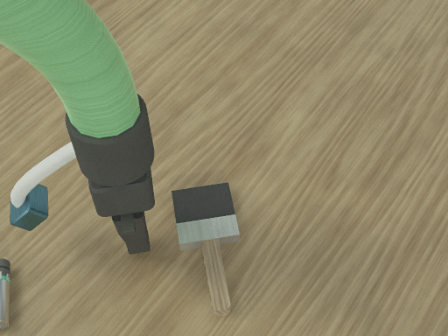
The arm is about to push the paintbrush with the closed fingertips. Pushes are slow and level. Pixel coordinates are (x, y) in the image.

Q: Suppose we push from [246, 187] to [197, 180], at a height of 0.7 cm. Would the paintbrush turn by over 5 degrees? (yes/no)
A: yes
